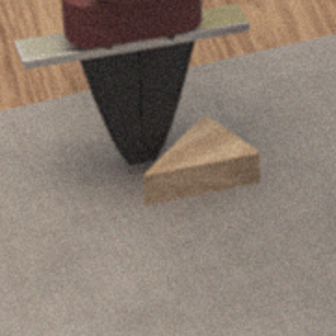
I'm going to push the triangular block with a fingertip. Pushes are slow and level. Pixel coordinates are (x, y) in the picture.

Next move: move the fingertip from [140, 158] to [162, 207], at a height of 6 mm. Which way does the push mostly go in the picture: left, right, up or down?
down

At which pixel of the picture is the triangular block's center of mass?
[203, 161]

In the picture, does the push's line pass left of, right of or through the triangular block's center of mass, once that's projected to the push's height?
Left of it

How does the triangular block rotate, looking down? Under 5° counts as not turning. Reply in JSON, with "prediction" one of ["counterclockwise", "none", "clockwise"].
{"prediction": "counterclockwise"}
